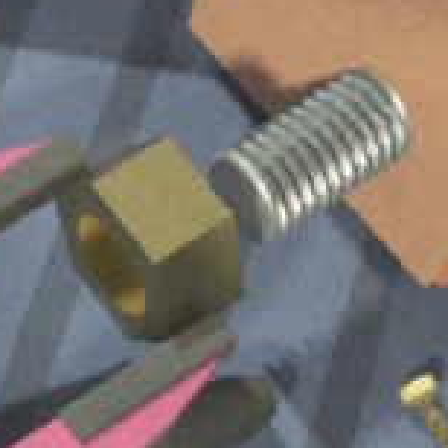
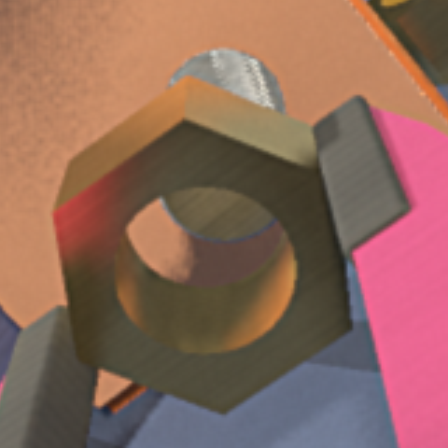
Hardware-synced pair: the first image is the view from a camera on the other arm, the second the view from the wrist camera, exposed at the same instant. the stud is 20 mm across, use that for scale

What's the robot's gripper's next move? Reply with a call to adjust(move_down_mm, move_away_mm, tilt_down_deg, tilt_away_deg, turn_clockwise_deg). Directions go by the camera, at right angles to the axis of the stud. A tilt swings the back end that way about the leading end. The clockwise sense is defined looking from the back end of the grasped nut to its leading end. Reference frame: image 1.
adjust(2.6, 0.4, 0, -1, 0)
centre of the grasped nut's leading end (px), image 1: x=185, y=219
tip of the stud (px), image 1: x=239, y=201
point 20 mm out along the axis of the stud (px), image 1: x=154, y=256
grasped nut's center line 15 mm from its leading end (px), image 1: x=120, y=260
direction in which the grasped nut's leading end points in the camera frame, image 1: [0.82, -0.54, 0.20]
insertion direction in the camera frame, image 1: [0.81, -0.54, 0.22]
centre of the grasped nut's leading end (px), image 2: x=205, y=213
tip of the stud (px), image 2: x=225, y=178
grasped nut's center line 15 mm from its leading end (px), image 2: x=204, y=264
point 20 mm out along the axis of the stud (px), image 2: x=227, y=237
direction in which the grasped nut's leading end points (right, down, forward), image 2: [-0.02, -0.26, 0.96]
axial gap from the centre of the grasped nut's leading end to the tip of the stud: 11 mm
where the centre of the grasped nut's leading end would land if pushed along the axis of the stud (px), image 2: x=206, y=181
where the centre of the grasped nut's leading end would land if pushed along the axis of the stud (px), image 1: x=233, y=189
